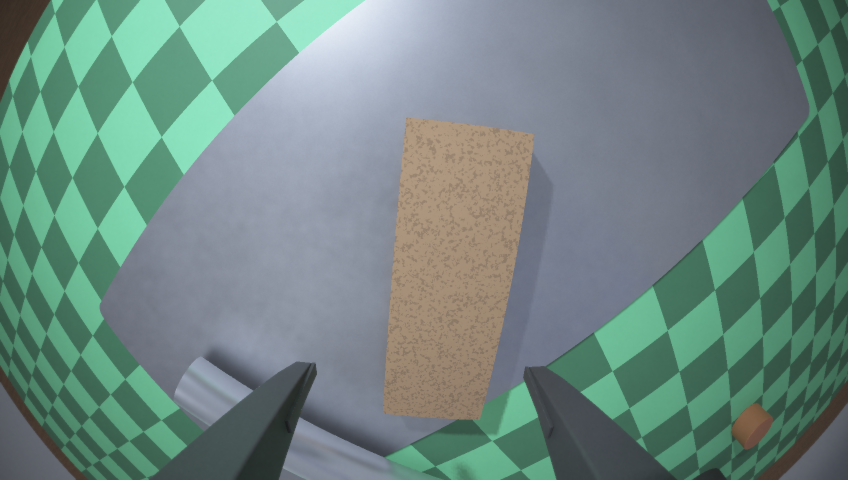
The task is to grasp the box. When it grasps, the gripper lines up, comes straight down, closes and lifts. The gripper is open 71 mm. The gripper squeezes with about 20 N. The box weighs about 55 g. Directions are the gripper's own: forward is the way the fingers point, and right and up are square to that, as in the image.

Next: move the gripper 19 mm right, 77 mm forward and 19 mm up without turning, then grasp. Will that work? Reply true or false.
true

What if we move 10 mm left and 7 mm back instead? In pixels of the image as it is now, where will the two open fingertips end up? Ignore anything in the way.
(282, 377) and (499, 386)

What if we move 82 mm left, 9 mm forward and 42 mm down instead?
(179, 405) and (311, 431)
